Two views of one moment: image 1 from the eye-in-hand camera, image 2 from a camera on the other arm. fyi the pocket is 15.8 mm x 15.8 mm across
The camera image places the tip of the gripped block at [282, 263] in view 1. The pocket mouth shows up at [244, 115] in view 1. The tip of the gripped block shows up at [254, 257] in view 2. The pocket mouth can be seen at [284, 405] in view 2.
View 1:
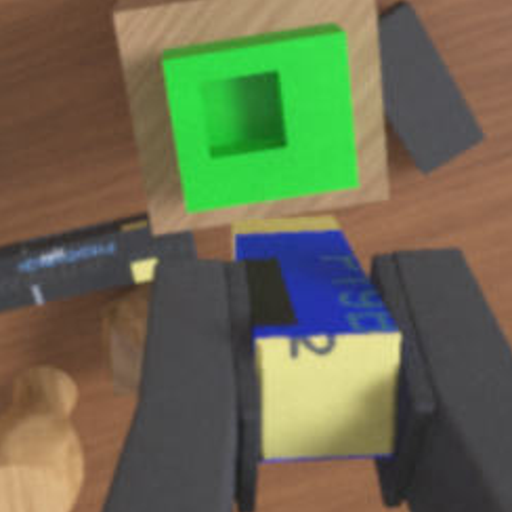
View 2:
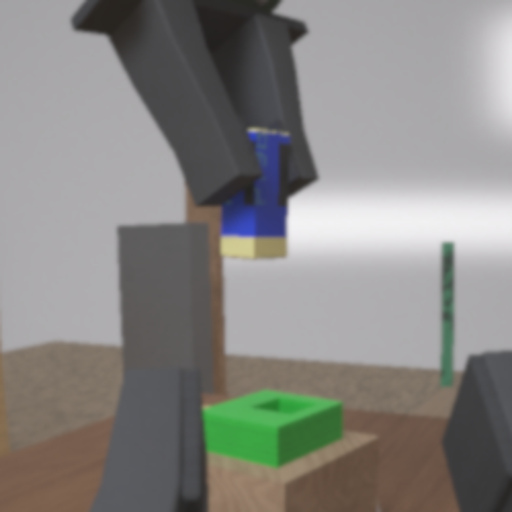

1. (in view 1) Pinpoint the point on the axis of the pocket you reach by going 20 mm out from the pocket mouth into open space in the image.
[254, 144]

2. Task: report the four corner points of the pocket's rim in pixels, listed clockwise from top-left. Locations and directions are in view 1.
[198, 82], [279, 69], [287, 147], [210, 159]

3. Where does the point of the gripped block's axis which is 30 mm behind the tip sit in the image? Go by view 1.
[313, 358]

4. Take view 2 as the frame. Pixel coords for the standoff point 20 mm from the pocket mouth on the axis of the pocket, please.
[283, 343]

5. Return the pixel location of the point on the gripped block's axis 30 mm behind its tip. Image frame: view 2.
[255, 163]

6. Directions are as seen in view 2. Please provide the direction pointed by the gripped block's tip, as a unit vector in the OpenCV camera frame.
[-0.02, 0.99, 0.17]

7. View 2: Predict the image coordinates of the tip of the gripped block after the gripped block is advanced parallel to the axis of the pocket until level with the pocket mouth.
[256, 401]

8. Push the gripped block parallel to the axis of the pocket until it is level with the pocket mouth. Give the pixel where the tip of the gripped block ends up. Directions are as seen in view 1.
[251, 167]

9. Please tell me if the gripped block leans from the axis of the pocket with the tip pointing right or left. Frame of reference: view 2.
Left

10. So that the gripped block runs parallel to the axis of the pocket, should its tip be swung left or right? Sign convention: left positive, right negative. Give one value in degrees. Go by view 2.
-2.4

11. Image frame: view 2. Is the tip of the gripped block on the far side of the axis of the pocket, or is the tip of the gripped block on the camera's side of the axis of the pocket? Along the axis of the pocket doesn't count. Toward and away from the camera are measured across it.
Far side

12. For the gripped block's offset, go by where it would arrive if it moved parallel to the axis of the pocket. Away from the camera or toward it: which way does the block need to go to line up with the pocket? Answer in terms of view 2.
toward

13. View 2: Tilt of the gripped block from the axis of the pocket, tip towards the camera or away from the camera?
Away

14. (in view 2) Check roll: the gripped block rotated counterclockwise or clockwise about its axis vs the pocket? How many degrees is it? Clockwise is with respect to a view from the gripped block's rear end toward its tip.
Clockwise, 6.4°

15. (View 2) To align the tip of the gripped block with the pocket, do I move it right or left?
Right
